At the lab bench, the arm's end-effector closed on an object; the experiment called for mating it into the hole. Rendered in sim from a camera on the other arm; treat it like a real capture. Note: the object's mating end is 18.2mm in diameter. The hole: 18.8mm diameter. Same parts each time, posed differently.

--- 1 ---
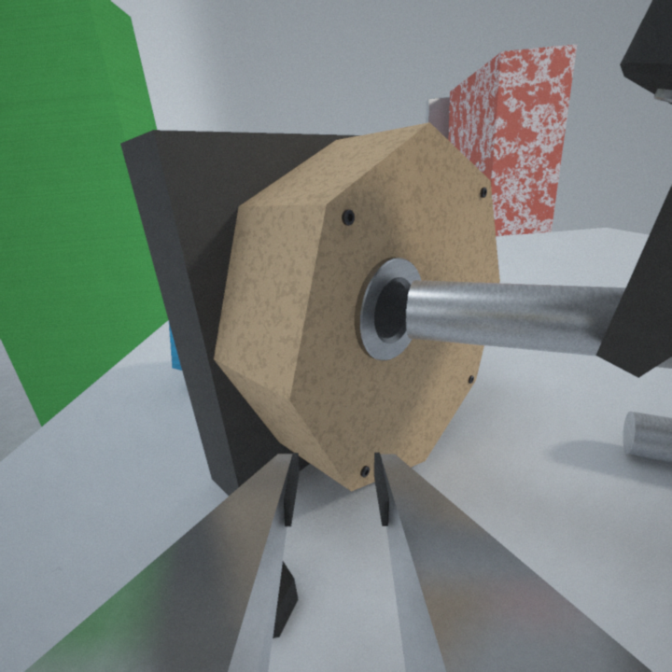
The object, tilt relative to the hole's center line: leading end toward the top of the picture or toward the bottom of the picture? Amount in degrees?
7.9° down
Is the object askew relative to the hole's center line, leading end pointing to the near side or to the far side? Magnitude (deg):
20.8° to the near side
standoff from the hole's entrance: 6 mm

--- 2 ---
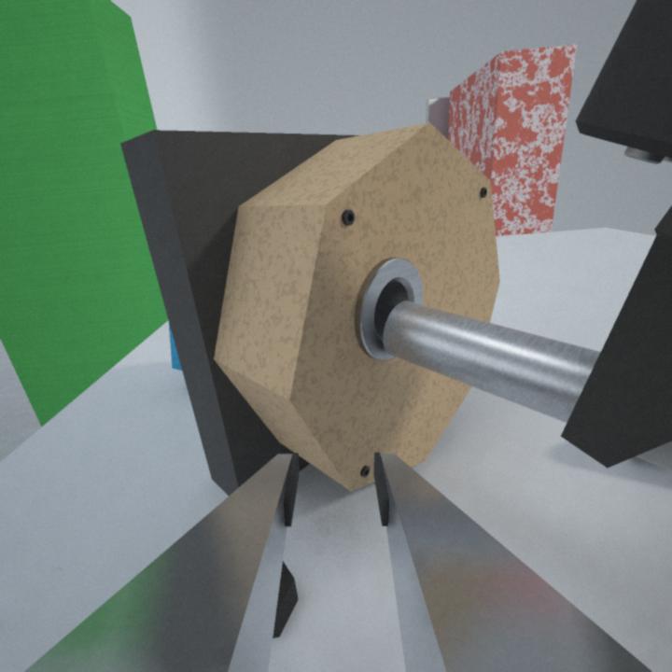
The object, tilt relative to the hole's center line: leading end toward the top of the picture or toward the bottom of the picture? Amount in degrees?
3.4° up
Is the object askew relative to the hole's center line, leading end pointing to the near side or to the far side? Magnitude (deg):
1.7° to the near side
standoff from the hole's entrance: 2 mm

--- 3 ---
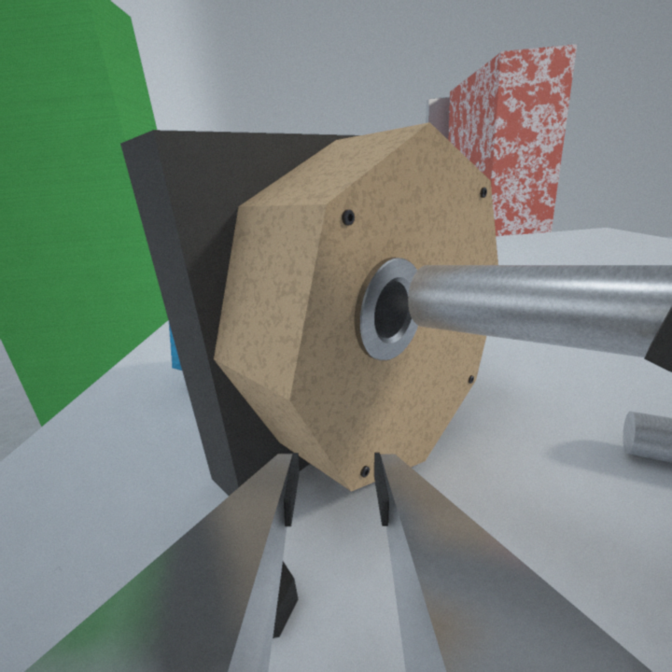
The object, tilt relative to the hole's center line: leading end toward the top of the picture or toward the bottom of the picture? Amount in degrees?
4.8° down
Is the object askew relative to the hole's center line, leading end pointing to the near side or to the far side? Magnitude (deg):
2.4° to the far side
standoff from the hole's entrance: 11 mm

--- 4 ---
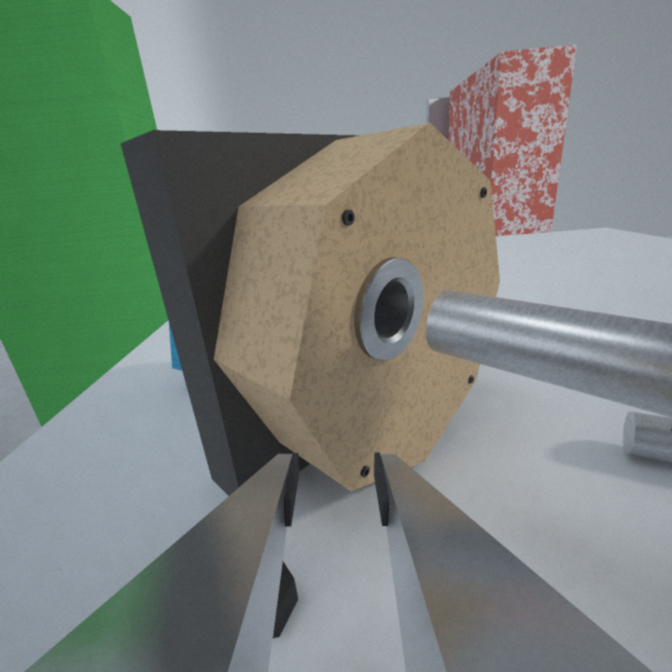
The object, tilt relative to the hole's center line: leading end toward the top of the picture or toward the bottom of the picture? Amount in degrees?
0.0°
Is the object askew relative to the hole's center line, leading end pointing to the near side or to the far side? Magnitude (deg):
0.0°
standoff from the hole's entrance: 17 mm

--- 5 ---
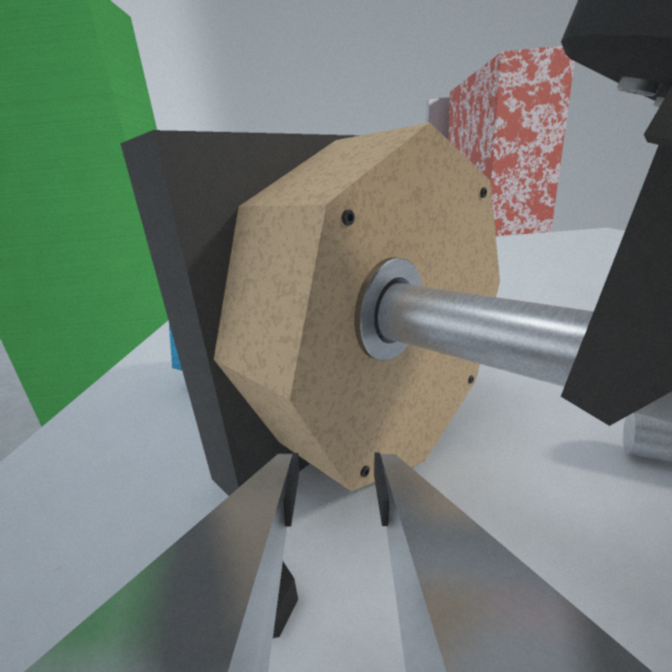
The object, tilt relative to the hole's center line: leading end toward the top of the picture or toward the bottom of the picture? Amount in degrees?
0.3° down
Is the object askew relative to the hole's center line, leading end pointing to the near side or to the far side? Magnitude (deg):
0.4° to the near side
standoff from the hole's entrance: 0 mm

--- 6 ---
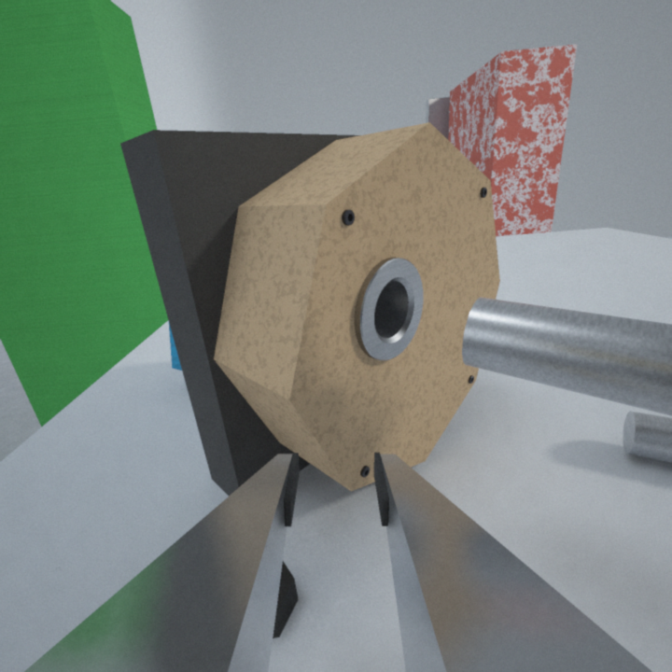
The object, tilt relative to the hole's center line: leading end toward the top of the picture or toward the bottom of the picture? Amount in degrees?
1.5° down
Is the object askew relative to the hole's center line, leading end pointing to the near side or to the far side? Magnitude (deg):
8.0° to the near side
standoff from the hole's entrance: 28 mm
